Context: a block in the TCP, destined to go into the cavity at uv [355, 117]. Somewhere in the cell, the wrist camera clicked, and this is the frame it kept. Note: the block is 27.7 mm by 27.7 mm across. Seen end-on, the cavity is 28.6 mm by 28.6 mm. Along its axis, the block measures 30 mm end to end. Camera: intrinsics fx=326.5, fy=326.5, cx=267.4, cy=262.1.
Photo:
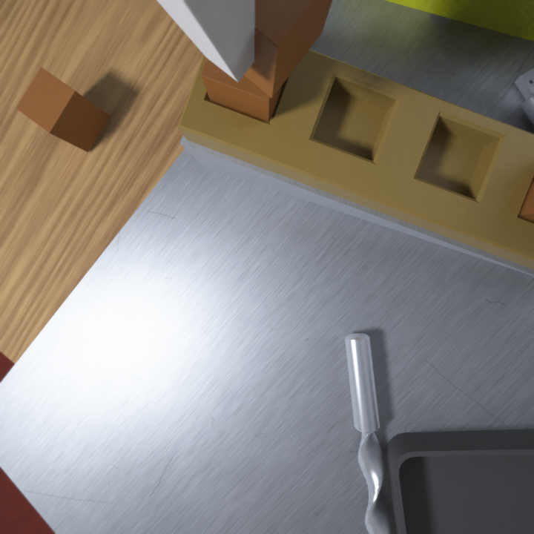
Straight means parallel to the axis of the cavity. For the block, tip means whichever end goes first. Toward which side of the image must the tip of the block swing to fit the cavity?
Right
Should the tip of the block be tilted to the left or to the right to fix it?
The tip should be tilted to the right.
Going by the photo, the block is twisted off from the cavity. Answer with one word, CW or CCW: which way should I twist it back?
CCW
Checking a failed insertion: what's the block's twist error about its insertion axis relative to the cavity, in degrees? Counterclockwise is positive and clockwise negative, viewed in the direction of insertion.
-18°
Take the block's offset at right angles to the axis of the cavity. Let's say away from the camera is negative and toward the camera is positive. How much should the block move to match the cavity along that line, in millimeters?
+2.8 mm
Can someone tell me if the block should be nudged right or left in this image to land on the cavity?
It should be nudged right.
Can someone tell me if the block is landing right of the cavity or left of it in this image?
It's landing left of it.
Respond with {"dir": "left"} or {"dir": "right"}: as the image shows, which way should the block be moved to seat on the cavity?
{"dir": "right"}
